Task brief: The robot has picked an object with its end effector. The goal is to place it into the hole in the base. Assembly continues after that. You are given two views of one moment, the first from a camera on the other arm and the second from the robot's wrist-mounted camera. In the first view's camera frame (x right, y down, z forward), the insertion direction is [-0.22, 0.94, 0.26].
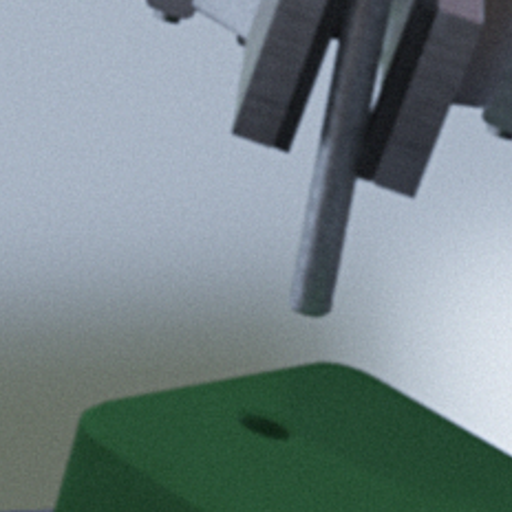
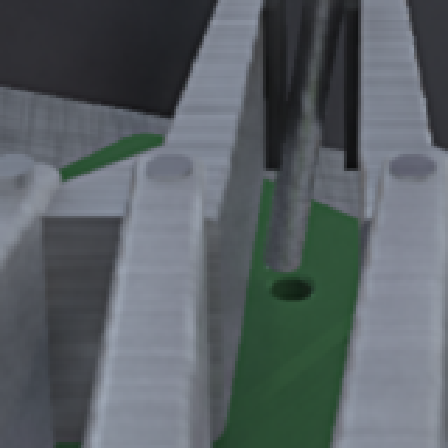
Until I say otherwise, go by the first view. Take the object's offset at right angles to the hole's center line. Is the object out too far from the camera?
Yes

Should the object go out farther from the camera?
No

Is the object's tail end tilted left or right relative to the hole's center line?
Left
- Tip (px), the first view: [308, 310]
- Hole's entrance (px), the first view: [266, 424]
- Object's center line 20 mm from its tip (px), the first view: [337, 164]
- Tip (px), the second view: [280, 263]
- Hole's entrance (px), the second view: [291, 286]
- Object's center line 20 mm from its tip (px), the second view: [301, 137]
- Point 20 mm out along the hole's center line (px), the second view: [298, 168]
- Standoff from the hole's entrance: 11.6 mm
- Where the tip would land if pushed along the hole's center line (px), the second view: [277, 335]
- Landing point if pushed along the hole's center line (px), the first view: [284, 391]

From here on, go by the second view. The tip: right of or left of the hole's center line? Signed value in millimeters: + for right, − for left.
-1.8

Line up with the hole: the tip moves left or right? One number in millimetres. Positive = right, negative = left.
1.8
